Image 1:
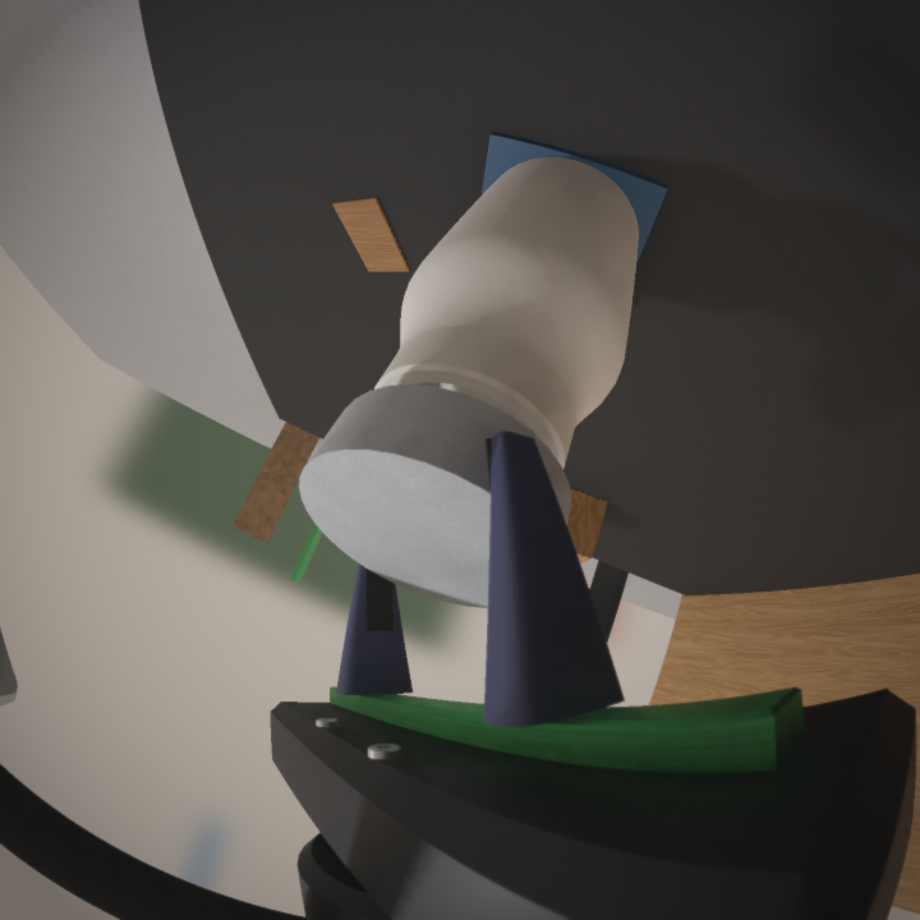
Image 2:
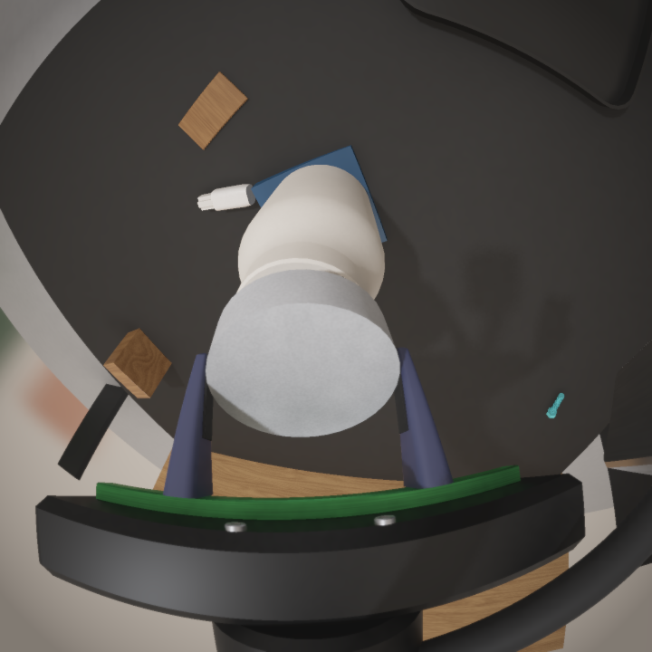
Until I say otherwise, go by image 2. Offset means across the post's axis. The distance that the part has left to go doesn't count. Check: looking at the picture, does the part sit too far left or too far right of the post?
Too far right
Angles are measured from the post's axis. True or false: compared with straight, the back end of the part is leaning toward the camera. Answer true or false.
true
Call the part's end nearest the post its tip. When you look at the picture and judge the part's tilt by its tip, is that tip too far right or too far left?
The tip is too far left.
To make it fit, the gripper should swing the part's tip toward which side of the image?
Right
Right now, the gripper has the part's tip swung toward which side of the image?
Left
